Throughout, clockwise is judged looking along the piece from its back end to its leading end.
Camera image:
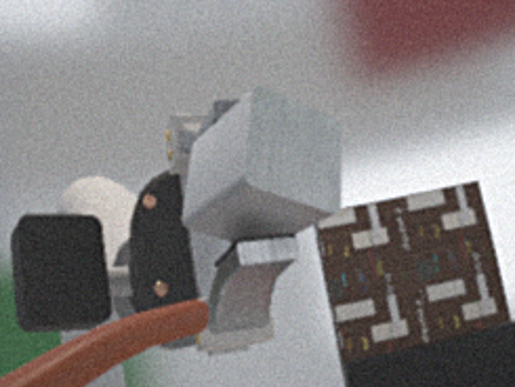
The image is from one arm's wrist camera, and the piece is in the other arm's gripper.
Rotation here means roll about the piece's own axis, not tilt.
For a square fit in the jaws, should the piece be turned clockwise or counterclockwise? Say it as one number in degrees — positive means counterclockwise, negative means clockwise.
-17
